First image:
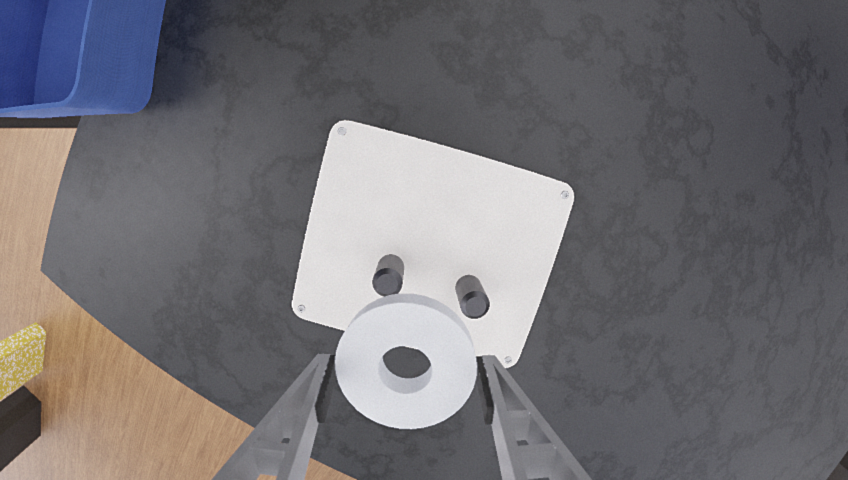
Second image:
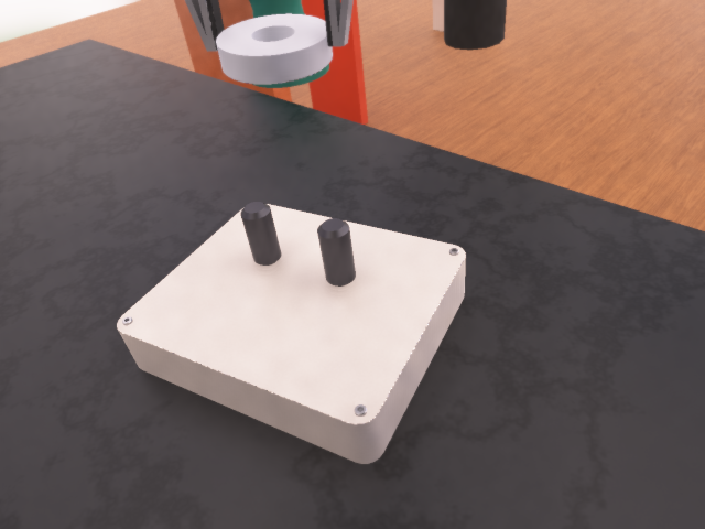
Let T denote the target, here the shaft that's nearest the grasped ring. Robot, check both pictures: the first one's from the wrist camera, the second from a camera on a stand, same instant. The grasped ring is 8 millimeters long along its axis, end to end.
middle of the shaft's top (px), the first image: (387,284)
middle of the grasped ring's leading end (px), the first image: (407,356)
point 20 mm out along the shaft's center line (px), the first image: (383,300)
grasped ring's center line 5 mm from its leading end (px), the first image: (406,364)
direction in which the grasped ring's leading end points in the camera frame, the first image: [0.04, -0.16, 0.99]
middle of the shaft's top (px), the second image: (332,224)
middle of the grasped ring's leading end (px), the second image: (277,60)
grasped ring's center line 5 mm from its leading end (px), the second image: (275,44)
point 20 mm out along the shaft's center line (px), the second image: (325,180)
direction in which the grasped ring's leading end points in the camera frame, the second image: [0.07, 0.74, 0.67]
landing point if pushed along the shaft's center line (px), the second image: (309,223)
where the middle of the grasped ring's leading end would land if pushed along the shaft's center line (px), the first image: (410,284)
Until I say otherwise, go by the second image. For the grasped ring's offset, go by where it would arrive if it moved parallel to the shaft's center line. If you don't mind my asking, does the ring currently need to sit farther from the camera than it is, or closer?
closer
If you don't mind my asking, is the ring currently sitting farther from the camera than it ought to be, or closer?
farther
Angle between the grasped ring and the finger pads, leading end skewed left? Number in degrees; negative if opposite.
3
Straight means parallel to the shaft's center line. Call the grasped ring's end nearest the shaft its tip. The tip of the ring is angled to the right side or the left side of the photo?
It is angled to the left side.
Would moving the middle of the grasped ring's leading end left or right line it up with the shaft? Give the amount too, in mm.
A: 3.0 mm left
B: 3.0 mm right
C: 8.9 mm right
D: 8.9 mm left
C
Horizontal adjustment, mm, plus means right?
8.9 mm
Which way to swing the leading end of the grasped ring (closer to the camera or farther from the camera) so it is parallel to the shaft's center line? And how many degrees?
closer, 3°
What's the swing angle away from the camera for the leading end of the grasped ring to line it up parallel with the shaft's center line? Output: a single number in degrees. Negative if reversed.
-3
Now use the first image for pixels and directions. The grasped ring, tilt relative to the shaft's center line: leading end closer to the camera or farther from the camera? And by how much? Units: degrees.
farther, 2°
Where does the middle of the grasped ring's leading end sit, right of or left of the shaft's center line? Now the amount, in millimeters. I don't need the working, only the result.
right, 9.5 mm
